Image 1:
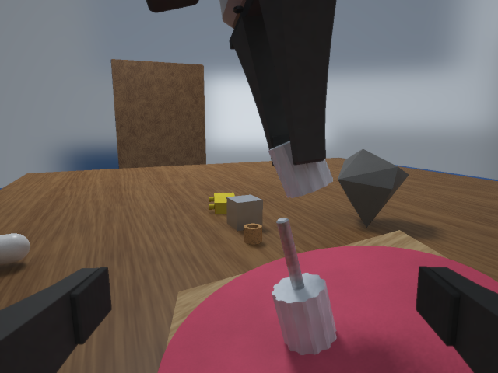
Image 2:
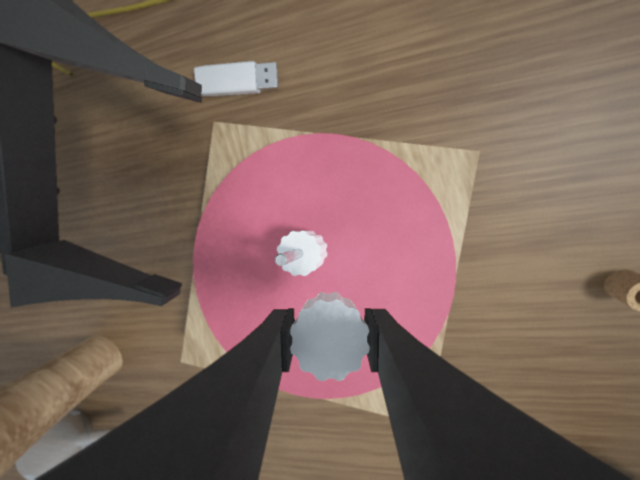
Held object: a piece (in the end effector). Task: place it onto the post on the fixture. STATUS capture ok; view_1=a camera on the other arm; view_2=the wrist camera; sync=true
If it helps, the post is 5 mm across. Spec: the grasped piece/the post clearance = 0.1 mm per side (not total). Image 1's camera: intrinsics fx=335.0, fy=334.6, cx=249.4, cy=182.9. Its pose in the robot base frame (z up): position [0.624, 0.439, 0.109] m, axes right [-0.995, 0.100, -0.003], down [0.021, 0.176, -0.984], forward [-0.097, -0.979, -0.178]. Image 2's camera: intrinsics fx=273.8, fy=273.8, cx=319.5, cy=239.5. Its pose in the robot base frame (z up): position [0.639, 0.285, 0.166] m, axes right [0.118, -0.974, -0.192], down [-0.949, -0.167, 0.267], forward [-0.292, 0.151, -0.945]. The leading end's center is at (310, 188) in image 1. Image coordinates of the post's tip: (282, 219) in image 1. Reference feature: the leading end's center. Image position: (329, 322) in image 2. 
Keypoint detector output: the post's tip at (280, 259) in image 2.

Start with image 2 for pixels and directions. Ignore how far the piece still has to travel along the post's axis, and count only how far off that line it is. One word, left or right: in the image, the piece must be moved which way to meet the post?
left
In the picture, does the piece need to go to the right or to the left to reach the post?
It needs to go to the left.
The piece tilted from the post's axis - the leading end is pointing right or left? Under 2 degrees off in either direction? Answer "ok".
left
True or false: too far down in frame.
True
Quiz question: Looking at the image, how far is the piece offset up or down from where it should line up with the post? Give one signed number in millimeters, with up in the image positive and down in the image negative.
-22.1 mm
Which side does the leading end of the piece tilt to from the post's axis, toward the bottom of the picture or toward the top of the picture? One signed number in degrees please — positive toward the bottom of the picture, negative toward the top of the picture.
7.2
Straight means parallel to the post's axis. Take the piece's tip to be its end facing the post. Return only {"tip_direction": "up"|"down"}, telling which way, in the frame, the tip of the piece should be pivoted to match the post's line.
{"tip_direction": "up"}
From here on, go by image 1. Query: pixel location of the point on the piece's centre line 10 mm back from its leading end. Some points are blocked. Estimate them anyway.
(301, 168)
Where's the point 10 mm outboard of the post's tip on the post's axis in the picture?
(276, 195)
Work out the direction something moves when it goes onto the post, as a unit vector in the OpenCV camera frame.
[0.24, 0.95, 0.20]
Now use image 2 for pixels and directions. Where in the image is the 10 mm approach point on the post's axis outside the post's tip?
(271, 262)
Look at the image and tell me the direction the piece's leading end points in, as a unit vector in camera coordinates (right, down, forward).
[0.03, 0.09, 1.00]
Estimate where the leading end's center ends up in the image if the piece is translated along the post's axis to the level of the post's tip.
(330, 319)
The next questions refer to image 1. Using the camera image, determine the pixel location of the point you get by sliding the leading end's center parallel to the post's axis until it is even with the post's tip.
(311, 195)
